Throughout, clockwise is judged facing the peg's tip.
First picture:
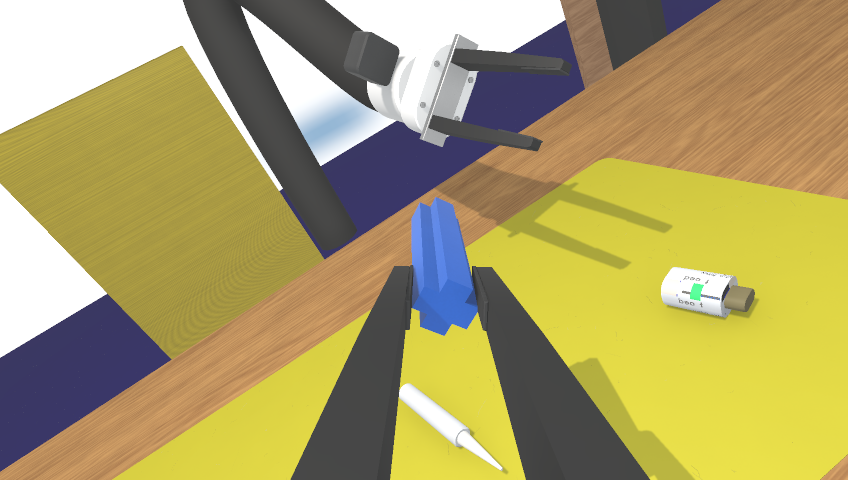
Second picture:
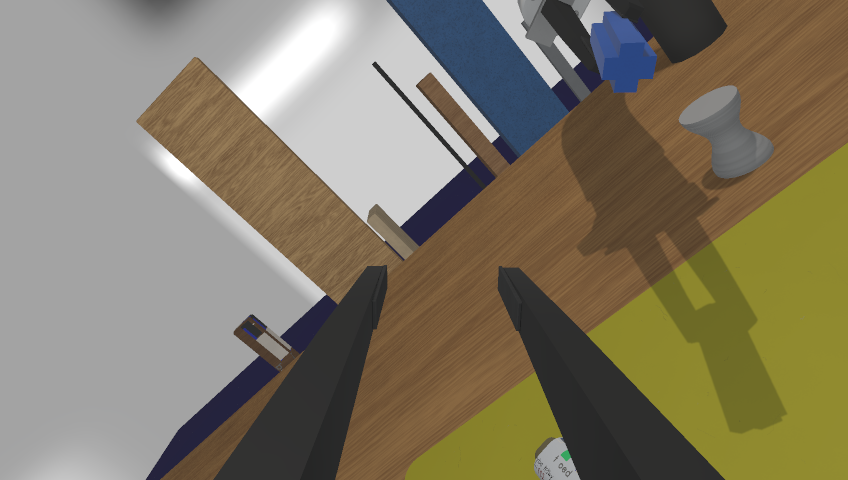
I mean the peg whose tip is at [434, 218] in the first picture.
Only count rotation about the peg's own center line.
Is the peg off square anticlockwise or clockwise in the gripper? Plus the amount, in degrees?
Anticlockwise, 25°

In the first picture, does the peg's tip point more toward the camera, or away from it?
Away
